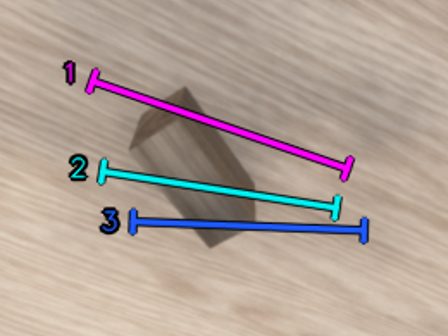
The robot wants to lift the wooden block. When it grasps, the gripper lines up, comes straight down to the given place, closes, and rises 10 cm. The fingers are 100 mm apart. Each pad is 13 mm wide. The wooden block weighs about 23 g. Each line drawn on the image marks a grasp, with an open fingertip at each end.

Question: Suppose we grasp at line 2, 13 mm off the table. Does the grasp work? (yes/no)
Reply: yes
